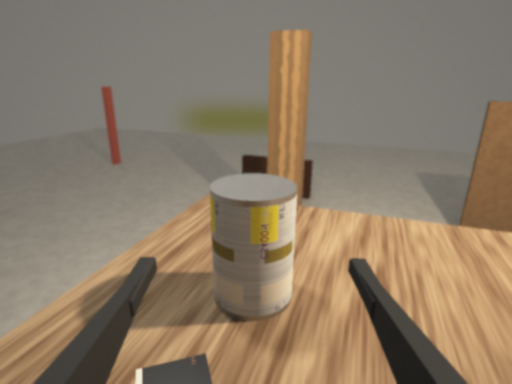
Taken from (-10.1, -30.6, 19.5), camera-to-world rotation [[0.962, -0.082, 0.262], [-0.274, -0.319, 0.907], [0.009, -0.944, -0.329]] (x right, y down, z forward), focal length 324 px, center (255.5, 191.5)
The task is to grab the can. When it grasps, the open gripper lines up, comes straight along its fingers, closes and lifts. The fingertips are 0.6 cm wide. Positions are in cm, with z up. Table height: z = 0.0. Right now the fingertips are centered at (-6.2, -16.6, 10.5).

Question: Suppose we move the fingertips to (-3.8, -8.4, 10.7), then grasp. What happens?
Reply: It slips out as the fingers close.

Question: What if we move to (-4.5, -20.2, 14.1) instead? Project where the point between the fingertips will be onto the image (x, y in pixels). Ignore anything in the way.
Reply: (319, 225)

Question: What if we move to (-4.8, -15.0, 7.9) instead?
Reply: (267, 286)

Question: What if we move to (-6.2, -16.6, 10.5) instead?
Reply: (252, 264)

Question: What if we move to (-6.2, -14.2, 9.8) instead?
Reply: (242, 253)

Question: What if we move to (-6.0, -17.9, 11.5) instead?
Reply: (263, 260)

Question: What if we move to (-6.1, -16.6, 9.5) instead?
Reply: (253, 280)
